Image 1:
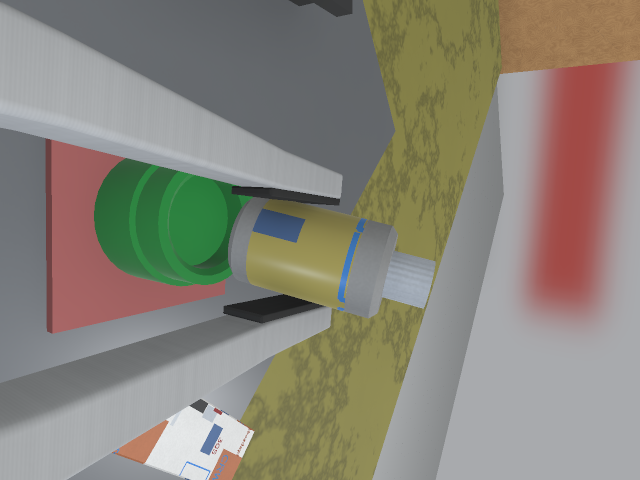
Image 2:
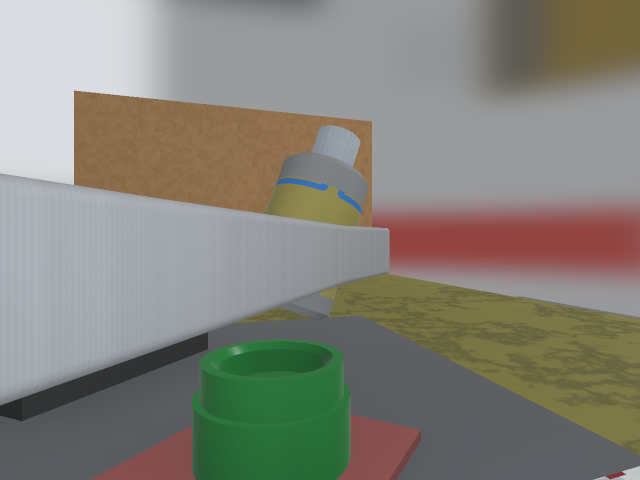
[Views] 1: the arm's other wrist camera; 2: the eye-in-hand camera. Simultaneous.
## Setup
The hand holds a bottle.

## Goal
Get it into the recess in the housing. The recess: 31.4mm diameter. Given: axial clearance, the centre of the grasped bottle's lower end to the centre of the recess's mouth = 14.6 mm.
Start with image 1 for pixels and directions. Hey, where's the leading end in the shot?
(246, 235)

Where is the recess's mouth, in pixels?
(213, 221)

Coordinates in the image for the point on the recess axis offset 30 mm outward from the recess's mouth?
(288, 229)

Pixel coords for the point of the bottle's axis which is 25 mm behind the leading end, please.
(323, 256)

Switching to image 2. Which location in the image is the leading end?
(281, 308)

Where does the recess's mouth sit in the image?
(273, 356)

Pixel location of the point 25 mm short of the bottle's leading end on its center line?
(308, 228)

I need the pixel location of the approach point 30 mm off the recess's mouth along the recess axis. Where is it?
(273, 255)

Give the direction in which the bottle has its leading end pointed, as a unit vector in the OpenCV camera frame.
[-0.30, 0.93, -0.20]

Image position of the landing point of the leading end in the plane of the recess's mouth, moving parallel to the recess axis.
(281, 358)

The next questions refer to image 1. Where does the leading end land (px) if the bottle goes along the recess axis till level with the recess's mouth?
(212, 231)

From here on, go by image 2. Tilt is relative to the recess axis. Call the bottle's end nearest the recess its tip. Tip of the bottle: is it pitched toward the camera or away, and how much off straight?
Toward, 10°

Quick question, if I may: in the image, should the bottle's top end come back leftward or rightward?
It should come back 19° leftward.

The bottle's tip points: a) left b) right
a

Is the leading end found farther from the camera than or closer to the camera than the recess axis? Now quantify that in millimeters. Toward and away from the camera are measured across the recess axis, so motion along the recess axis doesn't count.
2 mm closer

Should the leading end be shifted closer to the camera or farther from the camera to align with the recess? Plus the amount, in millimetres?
2 mm farther
